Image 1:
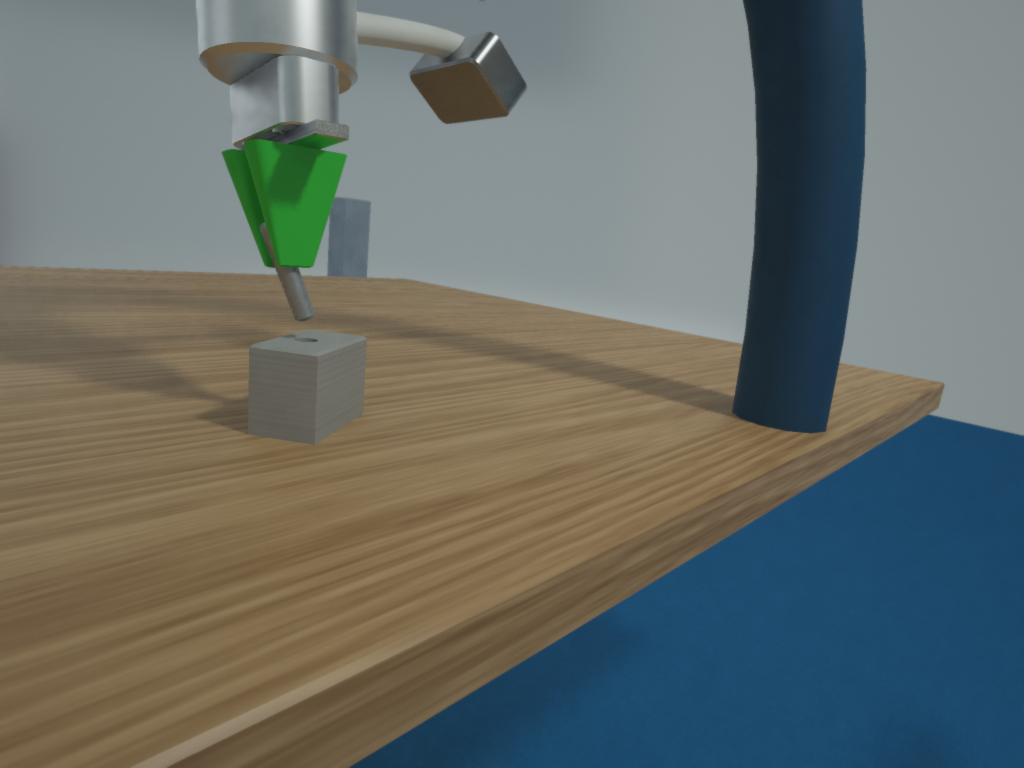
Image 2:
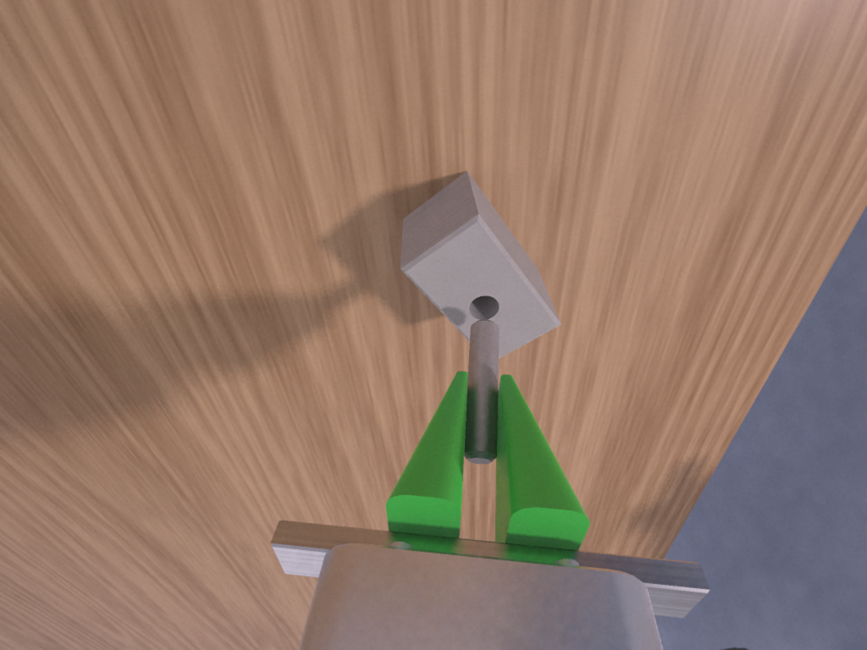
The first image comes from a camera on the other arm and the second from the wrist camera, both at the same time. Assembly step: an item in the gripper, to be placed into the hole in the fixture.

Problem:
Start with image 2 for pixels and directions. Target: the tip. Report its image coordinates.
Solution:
[485, 324]

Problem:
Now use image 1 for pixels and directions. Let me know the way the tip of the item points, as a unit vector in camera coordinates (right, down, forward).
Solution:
[0.24, 0.90, 0.36]

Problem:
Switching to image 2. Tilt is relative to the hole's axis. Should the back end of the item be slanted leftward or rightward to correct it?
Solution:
It should be slanted rightward.

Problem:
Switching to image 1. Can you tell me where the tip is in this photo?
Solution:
[306, 319]

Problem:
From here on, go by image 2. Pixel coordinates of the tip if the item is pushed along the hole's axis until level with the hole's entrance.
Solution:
[481, 307]

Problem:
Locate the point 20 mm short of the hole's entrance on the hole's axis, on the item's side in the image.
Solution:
[491, 342]

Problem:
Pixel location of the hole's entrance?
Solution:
[484, 308]

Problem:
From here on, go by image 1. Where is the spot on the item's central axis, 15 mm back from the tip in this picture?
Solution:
[295, 289]

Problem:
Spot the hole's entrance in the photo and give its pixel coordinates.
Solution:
[306, 339]

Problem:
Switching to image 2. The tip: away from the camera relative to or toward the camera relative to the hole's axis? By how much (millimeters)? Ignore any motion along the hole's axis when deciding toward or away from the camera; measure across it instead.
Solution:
0.3 mm toward

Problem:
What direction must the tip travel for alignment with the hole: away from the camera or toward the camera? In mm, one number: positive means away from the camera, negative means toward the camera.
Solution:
+0.3

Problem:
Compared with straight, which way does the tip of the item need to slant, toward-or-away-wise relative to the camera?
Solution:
Away from the camera

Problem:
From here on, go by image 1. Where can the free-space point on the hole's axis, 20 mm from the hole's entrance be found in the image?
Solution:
[307, 299]

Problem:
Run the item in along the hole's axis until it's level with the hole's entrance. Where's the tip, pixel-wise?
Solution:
[305, 339]

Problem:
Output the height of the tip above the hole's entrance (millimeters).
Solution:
10.1

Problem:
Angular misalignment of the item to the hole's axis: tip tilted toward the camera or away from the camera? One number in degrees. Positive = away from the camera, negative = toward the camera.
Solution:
+2.7

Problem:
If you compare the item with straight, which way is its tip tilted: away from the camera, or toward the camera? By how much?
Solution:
Away from the camera, 2.7 degrees

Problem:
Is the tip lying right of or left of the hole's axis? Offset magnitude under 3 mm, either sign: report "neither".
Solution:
neither
